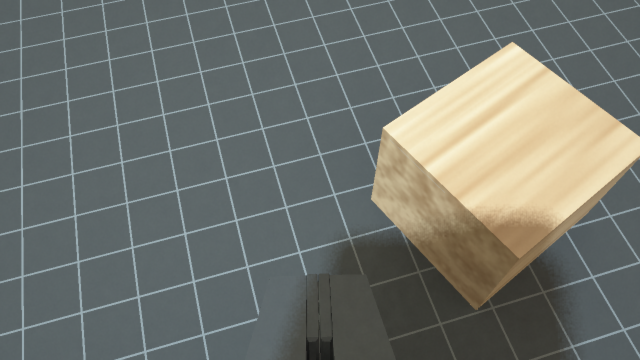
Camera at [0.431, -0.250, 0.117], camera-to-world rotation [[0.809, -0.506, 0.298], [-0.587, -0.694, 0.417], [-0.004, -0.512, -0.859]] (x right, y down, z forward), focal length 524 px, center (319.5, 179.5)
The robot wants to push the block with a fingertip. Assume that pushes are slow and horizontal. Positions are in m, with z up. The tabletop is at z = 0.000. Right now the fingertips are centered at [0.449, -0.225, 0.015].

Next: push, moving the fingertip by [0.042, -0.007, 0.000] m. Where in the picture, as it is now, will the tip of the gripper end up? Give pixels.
[495, 224]

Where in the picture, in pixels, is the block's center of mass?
[494, 175]

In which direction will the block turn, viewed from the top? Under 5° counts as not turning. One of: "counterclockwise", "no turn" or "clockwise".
counterclockwise

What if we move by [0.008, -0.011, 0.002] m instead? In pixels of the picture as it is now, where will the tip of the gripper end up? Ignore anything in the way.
[386, 326]
